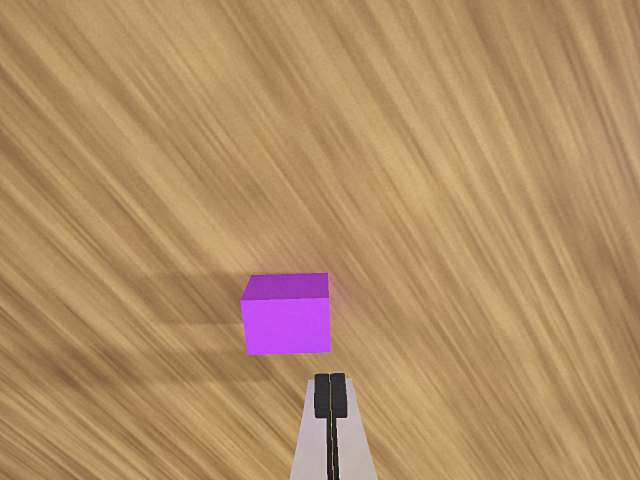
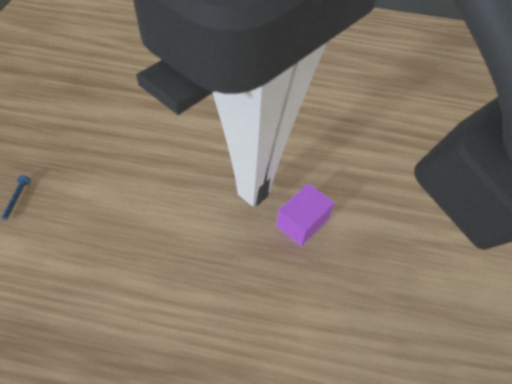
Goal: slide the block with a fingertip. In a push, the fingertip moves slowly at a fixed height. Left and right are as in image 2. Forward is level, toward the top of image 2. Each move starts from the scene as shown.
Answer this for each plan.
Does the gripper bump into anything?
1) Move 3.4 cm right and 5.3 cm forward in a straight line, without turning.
No.
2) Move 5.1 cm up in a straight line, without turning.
No.
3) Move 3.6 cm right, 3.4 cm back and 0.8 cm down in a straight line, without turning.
Yes.
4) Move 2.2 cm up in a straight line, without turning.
No.
